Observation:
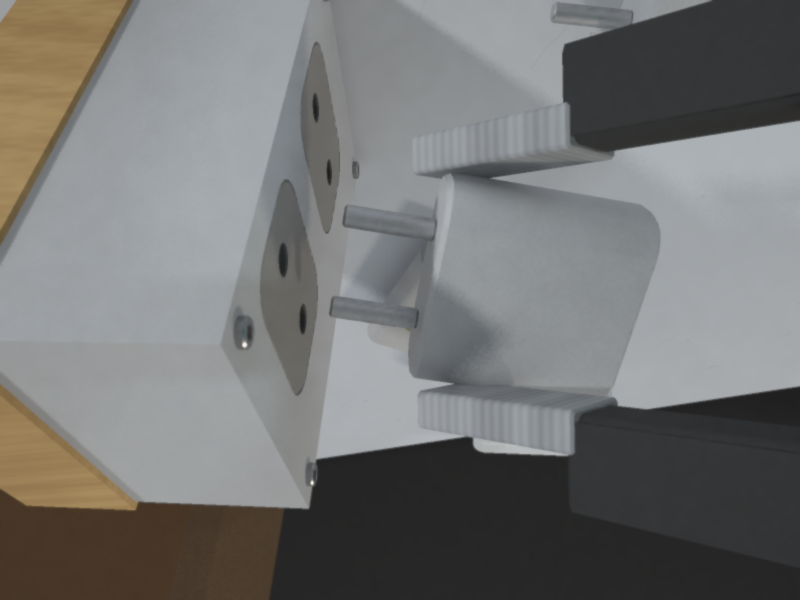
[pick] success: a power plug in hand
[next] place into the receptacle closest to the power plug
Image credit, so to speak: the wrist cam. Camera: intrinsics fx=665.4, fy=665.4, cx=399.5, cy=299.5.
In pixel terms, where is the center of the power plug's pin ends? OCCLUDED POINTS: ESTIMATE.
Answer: (336, 261)

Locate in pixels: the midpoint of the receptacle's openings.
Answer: (293, 291)

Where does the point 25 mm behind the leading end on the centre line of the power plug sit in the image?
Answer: (462, 281)

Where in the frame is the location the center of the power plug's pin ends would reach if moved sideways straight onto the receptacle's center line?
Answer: (334, 291)

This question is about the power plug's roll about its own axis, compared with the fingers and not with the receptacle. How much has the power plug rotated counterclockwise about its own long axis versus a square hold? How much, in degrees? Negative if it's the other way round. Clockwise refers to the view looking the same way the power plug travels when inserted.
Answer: 22

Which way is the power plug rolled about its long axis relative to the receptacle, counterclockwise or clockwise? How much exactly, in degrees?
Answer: 31° clockwise

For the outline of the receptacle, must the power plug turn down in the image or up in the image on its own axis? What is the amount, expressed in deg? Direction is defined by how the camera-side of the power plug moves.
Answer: 31° down

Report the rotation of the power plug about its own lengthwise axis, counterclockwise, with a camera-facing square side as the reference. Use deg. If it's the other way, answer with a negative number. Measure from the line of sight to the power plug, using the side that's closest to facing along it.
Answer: 21

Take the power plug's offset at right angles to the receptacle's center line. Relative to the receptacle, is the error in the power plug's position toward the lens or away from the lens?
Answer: Away from the lens

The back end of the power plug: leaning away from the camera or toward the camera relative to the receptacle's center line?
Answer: away

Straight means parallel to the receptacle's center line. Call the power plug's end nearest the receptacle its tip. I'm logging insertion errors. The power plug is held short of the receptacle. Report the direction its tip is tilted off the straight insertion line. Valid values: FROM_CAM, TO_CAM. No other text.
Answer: TO_CAM

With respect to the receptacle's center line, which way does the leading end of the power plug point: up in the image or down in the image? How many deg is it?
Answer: 8° up

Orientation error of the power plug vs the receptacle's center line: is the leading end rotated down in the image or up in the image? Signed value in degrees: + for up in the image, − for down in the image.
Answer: 8
